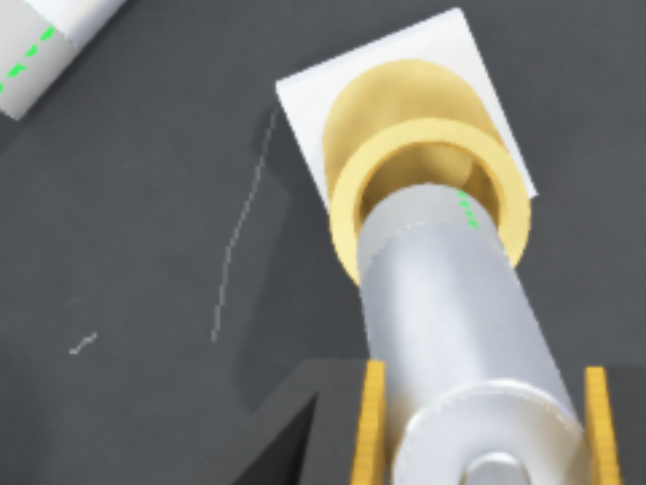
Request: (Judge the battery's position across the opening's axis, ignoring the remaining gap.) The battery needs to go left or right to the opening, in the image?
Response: Right
